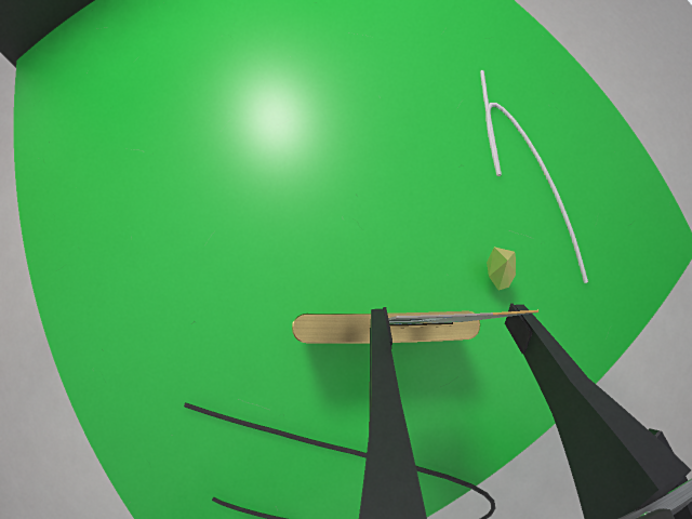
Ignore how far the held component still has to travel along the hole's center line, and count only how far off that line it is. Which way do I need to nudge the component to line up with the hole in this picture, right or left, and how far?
Right, 2 mm
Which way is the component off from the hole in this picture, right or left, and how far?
Left, 2 mm
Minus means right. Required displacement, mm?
-2 mm
